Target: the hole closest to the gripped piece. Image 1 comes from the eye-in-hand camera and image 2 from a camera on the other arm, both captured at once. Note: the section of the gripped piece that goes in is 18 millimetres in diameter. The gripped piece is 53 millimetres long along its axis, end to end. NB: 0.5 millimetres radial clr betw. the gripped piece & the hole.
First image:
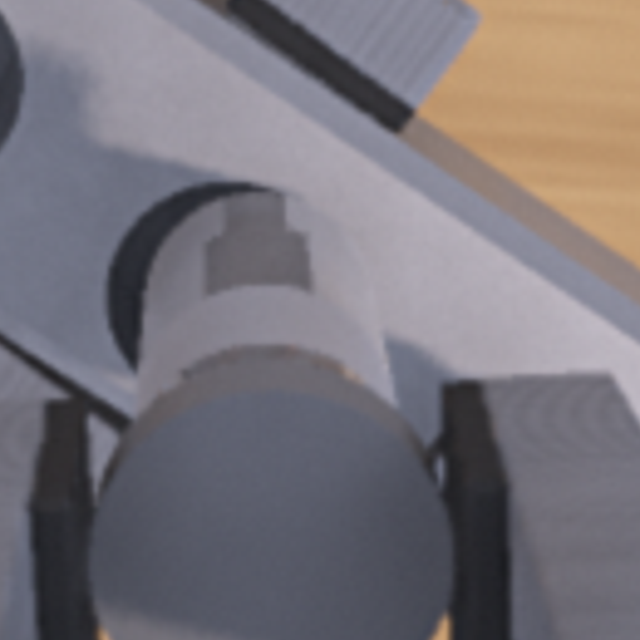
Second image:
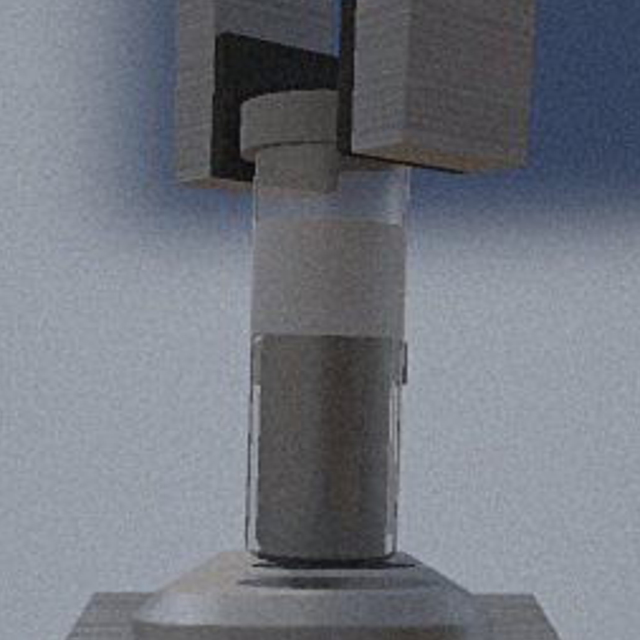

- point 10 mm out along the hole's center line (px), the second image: (333, 478)
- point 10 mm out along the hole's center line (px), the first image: (235, 338)
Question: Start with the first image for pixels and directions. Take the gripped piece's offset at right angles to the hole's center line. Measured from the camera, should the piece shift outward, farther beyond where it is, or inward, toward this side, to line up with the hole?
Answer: Inward
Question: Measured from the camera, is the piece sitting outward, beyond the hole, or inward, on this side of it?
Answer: Outward
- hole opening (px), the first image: (223, 295)
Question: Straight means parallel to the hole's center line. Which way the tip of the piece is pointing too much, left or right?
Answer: It points too much to the right.
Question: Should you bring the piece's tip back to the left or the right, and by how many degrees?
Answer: The left, 5°
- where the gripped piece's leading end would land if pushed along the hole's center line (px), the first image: (258, 295)
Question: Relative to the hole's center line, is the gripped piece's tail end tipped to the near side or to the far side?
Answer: near side
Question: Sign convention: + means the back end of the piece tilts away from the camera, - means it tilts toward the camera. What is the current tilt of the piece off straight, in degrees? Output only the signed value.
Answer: -3
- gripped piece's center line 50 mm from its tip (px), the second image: (333, 131)
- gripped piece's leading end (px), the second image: (320, 556)
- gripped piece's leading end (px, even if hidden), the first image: (259, 299)
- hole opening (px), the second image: (333, 565)
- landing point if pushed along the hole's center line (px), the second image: (320, 564)
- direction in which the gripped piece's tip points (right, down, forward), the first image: [0.00, -0.19, 0.98]
